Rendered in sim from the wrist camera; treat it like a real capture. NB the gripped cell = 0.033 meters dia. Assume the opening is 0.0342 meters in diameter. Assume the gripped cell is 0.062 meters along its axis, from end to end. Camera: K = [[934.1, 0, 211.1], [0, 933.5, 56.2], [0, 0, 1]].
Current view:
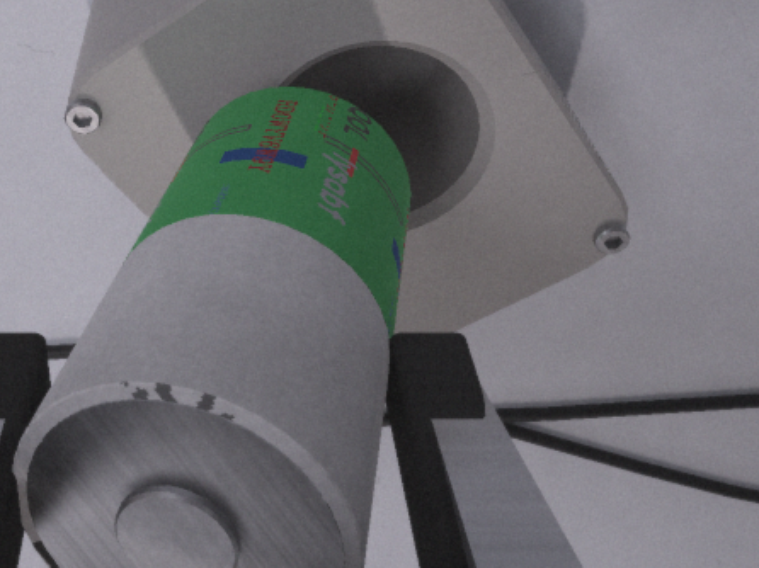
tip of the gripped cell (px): (297, 187)
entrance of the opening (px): (374, 145)
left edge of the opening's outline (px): (268, 163)
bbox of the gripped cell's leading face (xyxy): [190, 86, 409, 280]
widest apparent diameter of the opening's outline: 217 px
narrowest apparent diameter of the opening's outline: 173 px
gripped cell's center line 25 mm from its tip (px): (262, 289)
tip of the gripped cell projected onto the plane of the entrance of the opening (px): (291, 141)
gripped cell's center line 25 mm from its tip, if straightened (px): (312, 312)
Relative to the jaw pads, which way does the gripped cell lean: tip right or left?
right
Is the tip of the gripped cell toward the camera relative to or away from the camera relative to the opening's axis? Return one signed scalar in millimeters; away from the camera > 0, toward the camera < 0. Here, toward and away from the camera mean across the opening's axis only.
-4
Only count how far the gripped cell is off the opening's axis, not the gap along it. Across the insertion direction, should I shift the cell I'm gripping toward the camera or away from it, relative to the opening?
I should shift it away from the camera.
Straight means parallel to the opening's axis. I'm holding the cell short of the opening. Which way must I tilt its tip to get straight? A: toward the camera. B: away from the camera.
A
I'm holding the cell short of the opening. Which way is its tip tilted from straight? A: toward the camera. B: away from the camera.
B
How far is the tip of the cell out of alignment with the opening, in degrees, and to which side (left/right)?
13 degrees, right
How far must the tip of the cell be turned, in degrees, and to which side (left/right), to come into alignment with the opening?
13 degrees, left
